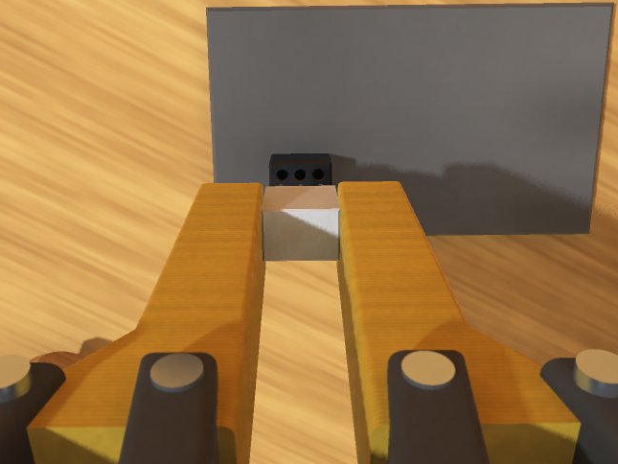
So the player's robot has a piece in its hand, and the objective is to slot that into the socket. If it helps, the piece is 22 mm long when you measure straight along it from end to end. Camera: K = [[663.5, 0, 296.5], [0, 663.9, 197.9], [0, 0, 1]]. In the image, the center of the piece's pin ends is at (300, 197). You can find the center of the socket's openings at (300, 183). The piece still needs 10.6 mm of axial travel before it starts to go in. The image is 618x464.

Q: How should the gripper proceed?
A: It's lined up and straight, so guide it straight in.
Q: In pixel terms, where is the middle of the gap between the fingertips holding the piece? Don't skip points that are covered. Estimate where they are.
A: (300, 227)
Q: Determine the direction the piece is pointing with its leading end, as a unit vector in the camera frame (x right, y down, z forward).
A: [0.00, -0.26, 0.97]
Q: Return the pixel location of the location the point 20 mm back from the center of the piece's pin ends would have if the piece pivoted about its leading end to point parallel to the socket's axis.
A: (301, 231)
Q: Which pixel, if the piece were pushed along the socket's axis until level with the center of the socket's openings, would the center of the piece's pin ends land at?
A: (300, 183)
